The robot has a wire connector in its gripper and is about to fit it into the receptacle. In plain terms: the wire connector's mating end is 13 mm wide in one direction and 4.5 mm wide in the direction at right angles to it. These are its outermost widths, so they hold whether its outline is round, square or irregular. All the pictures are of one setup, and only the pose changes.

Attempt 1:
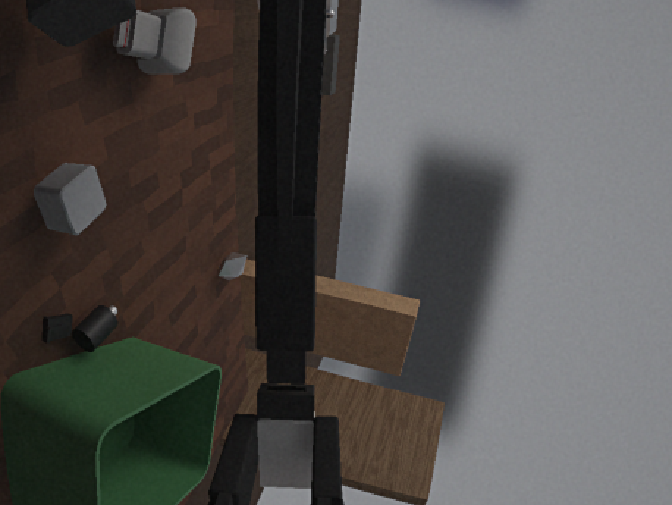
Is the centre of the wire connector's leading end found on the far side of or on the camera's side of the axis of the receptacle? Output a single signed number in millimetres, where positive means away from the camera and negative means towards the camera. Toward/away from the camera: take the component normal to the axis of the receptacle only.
0.0
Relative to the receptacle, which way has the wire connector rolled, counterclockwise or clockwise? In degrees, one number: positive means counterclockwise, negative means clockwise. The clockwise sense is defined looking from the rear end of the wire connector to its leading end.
0
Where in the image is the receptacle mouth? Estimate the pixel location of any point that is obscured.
[286, 388]
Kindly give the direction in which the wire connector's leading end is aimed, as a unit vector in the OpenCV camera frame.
[-0.02, 0.98, 0.17]

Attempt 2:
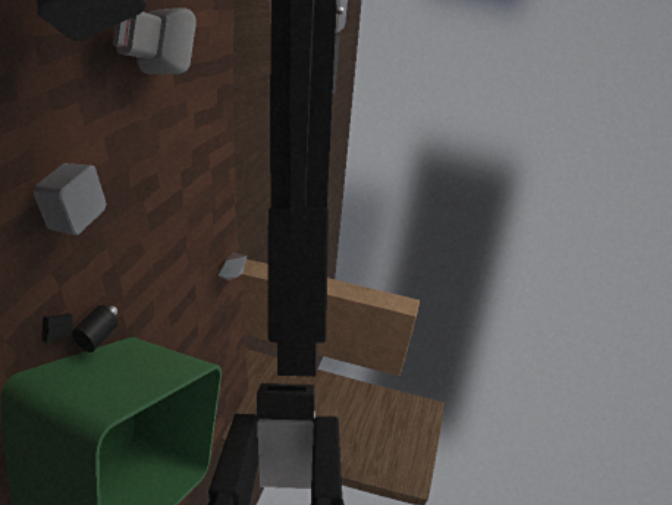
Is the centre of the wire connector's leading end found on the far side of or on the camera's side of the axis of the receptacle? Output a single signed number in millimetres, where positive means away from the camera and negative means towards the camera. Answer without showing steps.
-0.8
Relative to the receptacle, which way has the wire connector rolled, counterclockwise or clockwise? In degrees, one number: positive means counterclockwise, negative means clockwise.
-4
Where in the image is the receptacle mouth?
[286, 388]
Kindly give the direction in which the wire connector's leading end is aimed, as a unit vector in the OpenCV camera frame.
[-0.01, 1.00, 0.07]
